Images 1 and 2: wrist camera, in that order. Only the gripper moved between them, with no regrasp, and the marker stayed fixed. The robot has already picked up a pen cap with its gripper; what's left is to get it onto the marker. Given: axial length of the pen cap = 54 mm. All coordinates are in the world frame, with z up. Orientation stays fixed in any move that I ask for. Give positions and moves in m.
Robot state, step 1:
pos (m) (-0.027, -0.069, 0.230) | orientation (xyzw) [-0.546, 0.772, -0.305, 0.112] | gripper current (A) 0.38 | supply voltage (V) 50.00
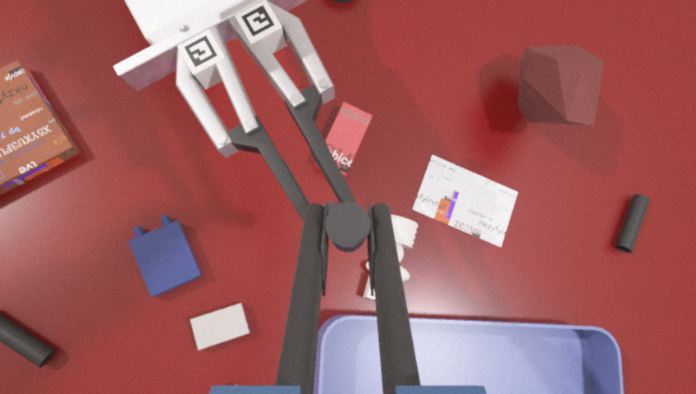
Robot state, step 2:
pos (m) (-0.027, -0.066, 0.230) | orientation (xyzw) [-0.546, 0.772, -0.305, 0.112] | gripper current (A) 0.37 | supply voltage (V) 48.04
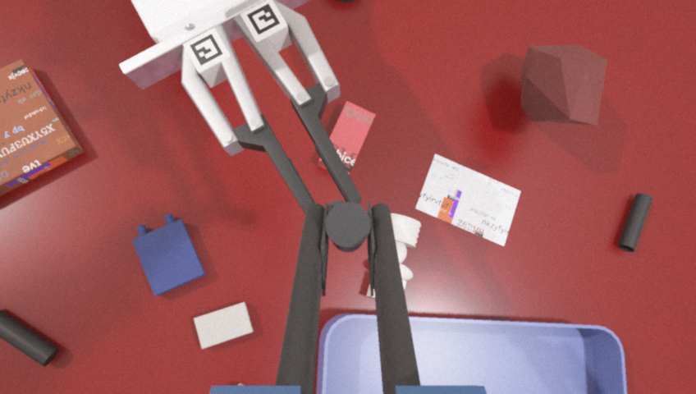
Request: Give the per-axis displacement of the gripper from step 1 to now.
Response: (0.000, 0.003, 0.000)
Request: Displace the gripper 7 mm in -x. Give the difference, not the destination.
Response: (-0.007, 0.000, 0.000)
